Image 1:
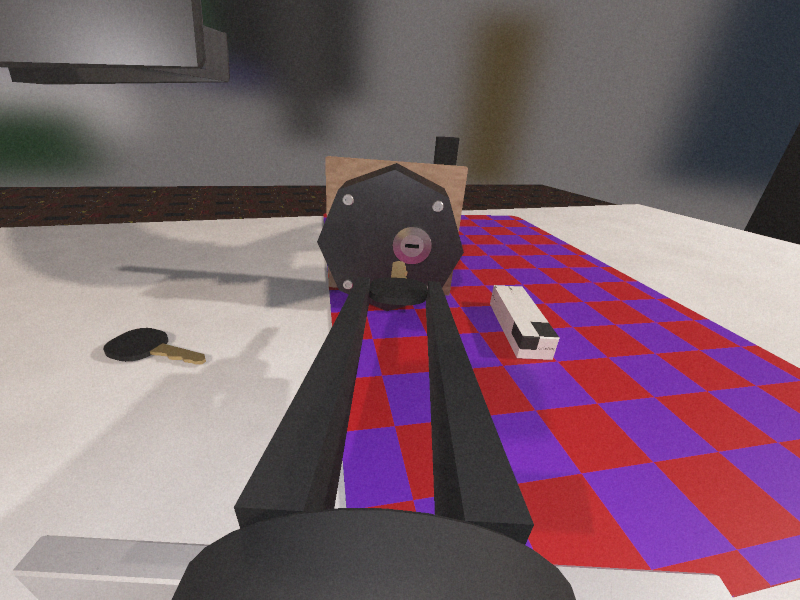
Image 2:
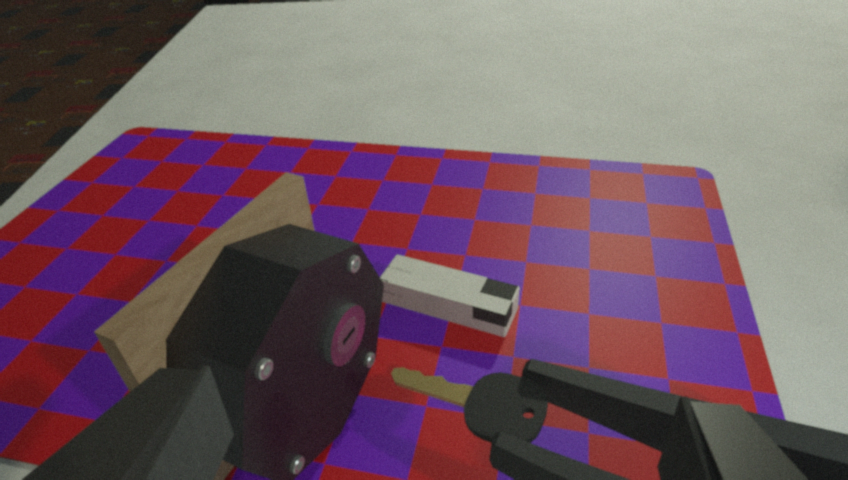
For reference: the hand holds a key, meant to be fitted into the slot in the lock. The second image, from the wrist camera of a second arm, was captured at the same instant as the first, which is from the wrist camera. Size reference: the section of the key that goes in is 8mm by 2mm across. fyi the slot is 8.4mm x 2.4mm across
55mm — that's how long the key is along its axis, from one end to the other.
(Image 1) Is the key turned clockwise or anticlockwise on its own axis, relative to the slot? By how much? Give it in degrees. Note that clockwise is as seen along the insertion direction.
anticlockwise, 1 degree
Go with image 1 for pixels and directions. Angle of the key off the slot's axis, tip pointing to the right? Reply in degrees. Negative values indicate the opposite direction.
0
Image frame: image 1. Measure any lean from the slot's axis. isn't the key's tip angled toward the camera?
no
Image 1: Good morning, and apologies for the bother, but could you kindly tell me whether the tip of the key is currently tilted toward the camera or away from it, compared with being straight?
Away
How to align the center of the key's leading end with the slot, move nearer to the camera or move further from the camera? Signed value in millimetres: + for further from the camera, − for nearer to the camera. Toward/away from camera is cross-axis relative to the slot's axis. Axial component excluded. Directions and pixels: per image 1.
-2
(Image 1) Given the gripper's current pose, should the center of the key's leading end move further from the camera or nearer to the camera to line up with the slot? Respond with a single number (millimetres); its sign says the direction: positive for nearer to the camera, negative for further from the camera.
2
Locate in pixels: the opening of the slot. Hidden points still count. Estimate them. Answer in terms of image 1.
(412, 246)
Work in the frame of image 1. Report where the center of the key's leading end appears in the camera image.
(400, 262)
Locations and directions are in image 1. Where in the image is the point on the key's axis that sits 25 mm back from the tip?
(399, 277)
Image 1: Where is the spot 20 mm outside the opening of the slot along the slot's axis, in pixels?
(412, 257)
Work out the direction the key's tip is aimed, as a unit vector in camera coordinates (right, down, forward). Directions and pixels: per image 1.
[0.02, -0.39, 0.92]
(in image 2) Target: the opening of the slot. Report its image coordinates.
(348, 335)
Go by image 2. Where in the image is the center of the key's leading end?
(393, 372)
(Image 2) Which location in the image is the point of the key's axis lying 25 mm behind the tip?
(457, 392)
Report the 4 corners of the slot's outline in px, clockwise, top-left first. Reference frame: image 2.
(354, 325), (355, 330), (343, 345), (342, 341)
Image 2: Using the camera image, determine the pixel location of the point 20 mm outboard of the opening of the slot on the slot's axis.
(395, 352)
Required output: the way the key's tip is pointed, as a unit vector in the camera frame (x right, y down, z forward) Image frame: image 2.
[-0.89, -0.18, 0.42]
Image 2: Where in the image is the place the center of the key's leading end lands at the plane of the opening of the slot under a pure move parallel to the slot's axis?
(340, 352)
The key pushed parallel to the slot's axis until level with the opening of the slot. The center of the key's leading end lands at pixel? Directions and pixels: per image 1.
(400, 249)
